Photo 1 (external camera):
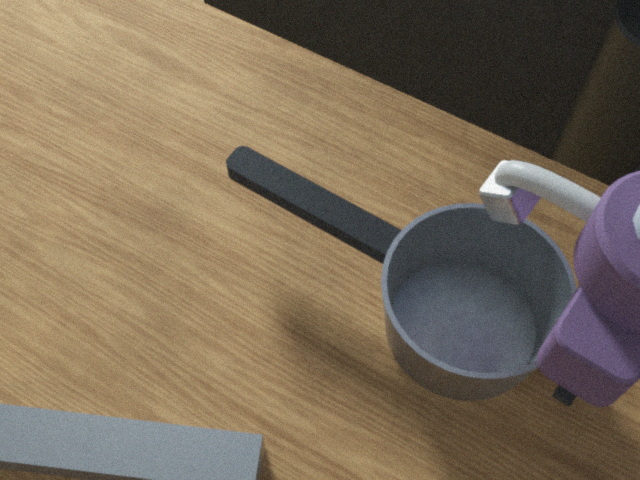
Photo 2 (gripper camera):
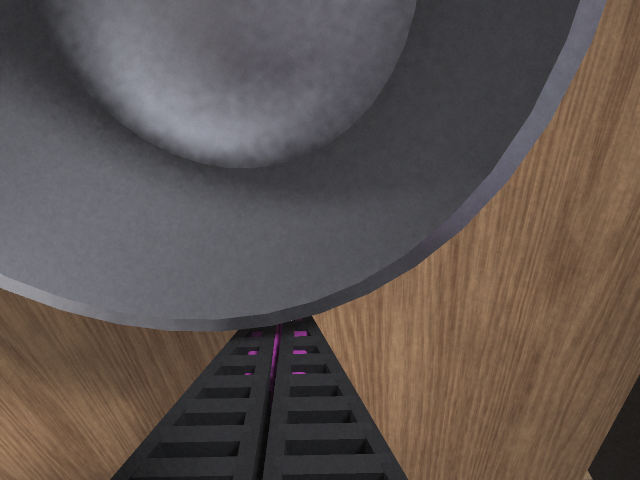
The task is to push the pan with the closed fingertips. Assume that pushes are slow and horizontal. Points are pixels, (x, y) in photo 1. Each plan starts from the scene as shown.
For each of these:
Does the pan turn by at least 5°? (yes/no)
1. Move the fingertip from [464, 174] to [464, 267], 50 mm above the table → no
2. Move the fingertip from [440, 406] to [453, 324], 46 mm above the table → no
